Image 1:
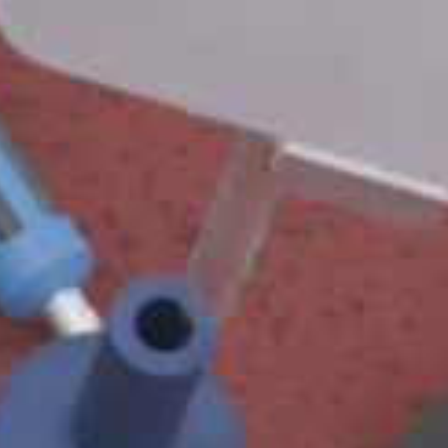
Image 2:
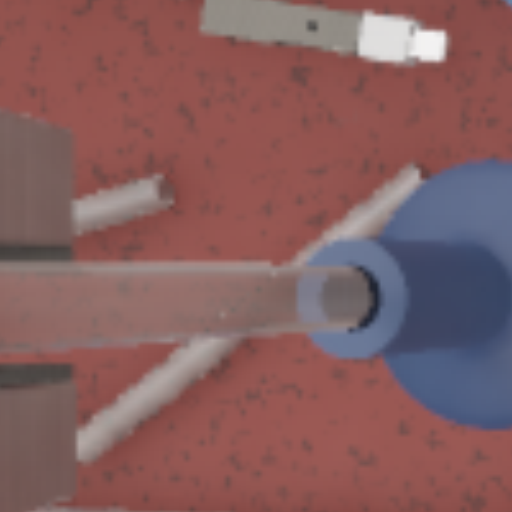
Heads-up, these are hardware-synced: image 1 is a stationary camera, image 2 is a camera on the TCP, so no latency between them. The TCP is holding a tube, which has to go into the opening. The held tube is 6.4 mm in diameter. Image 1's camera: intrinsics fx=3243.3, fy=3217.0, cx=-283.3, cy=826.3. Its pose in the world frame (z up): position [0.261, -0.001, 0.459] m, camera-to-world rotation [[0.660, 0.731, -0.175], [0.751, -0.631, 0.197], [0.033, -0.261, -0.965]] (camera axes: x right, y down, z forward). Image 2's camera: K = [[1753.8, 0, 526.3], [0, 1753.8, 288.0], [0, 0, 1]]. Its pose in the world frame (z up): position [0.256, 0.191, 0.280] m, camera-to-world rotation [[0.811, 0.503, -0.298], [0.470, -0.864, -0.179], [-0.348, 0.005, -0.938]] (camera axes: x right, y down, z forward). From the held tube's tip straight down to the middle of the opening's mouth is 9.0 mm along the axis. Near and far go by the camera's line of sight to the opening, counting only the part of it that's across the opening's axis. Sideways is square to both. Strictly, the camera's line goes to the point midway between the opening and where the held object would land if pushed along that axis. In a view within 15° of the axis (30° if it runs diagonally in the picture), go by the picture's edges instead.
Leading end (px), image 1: x=206, y=300
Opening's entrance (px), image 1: x=163, y=324
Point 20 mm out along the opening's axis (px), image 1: x=194, y=250
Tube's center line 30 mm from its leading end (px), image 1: x=254, y=180
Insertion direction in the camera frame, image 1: [-0.03, 0.26, 0.96]
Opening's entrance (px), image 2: x=350, y=298
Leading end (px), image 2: x=342, y=297
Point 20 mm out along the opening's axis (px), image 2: x=256, y=300
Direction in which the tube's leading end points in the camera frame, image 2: [0.36, -0.01, 0.93]
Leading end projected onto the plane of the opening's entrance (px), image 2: x=380, y=296
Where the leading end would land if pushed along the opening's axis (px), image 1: x=192, y=332
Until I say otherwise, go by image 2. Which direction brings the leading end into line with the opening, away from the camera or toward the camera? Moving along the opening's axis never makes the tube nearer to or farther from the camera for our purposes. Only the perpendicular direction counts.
Away
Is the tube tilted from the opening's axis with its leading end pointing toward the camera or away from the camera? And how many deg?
Toward, 1°
